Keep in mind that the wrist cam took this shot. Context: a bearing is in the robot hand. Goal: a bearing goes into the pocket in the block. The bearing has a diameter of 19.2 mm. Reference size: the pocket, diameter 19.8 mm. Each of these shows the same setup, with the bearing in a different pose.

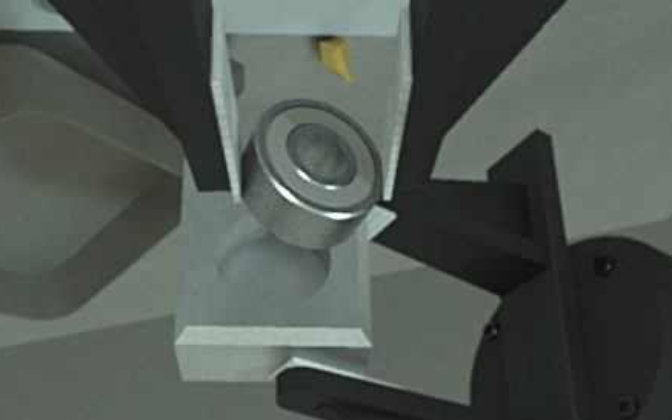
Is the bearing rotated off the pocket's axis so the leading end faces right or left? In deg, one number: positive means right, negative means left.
-20
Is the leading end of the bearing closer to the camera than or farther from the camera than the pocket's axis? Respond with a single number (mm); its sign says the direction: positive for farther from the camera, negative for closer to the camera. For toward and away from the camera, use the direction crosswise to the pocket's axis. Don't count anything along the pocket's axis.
-3.0
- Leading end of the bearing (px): [300, 191]
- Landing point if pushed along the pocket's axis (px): [295, 274]

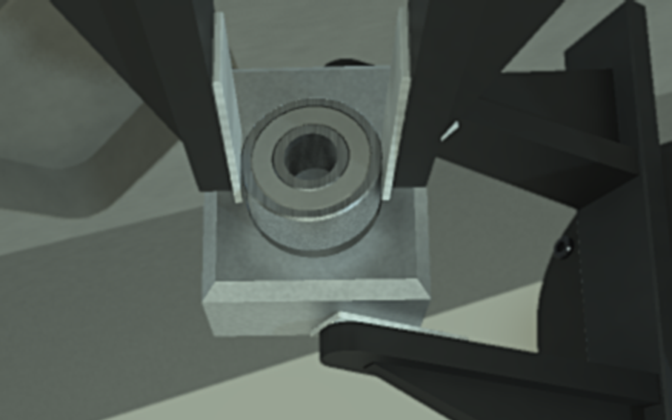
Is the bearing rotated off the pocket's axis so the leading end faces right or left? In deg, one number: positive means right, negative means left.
3
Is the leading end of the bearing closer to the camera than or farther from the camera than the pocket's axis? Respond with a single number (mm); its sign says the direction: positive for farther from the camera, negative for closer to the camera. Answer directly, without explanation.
0.0
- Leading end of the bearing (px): [314, 190]
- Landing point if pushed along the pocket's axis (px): [314, 194]

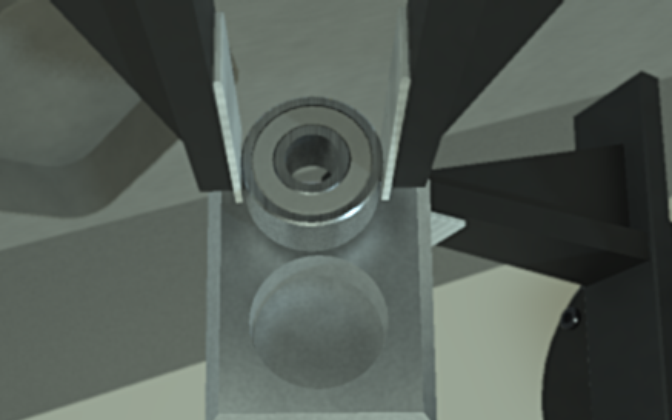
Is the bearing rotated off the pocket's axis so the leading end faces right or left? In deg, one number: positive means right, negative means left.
0
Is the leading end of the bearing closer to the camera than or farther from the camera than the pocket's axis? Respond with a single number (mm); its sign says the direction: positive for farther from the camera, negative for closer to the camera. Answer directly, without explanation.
19.2
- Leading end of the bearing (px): [312, 189]
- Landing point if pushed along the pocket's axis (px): [312, 195]

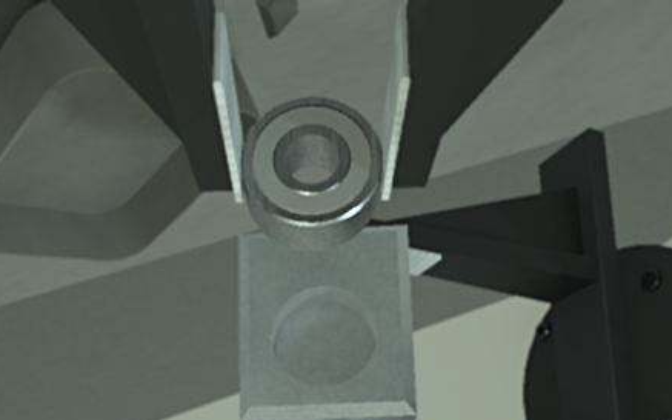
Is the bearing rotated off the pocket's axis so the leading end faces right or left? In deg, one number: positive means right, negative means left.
-3
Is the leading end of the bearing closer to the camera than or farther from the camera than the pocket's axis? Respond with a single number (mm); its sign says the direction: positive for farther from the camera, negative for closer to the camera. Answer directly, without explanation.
9.0
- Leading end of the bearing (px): [312, 189]
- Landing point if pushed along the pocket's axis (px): [321, 290]

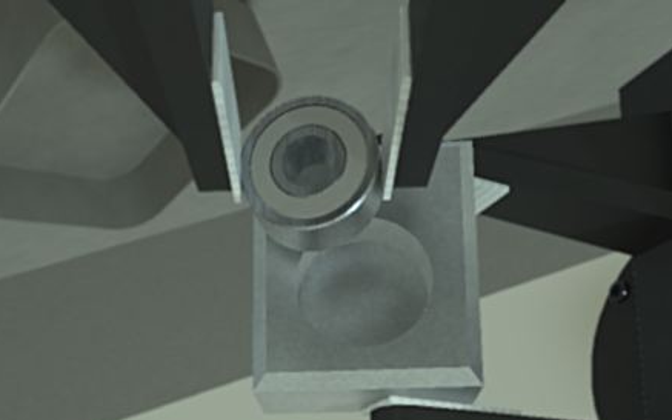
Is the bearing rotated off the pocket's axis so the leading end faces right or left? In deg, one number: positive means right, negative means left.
6
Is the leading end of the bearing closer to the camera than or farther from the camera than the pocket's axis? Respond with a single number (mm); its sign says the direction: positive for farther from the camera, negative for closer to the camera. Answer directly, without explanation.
13.3
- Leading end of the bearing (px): [316, 188]
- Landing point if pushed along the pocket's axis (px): [318, 199]

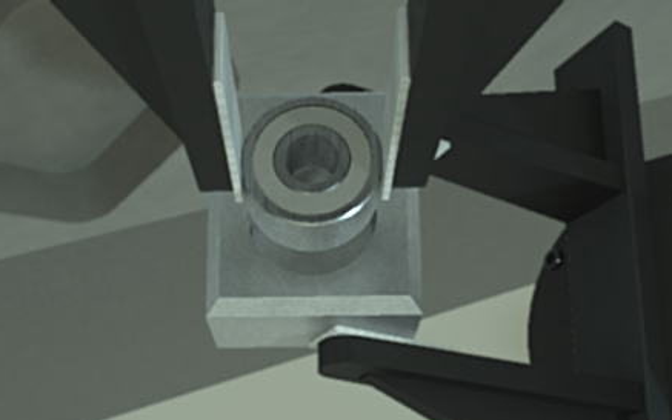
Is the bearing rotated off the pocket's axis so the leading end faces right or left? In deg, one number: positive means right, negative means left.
0
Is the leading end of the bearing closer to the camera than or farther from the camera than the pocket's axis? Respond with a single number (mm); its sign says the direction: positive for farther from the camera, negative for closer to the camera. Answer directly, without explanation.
0.0
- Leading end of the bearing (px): [312, 189]
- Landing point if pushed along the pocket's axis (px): [312, 214]

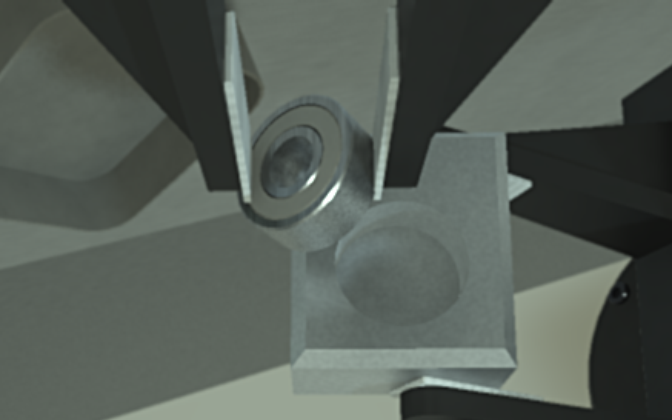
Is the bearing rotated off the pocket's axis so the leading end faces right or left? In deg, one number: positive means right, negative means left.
33
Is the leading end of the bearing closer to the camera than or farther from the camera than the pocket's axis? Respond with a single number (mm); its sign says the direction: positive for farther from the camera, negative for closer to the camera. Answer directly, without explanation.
7.5
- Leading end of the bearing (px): [320, 187]
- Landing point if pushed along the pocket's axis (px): [320, 206]

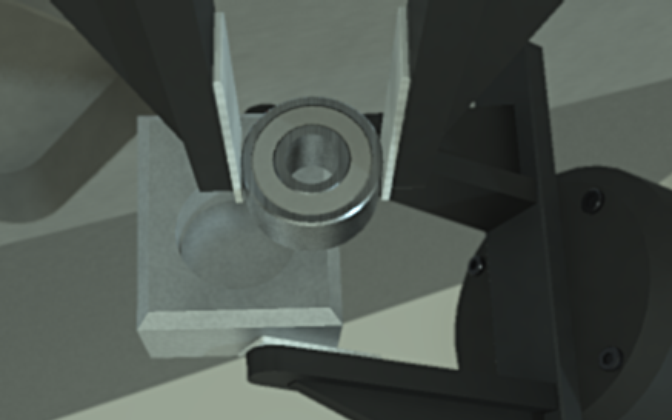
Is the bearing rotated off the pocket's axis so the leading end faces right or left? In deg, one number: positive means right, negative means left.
3
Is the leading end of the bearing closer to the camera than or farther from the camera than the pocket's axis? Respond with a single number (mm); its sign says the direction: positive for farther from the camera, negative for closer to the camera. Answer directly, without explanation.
-0.5
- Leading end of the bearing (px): [312, 189]
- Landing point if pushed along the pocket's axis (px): [308, 234]
